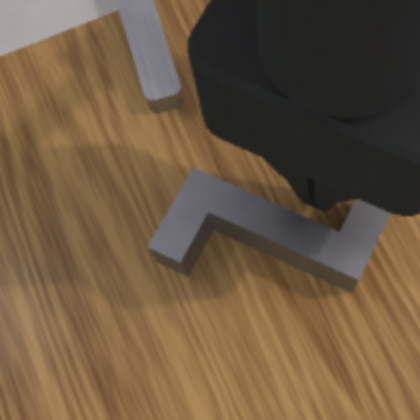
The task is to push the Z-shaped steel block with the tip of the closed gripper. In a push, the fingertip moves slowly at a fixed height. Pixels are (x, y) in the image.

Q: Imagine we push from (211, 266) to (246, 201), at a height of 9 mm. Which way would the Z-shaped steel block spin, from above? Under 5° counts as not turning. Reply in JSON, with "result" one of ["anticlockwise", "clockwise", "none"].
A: {"result": "clockwise"}

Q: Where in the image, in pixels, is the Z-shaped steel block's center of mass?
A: (273, 231)
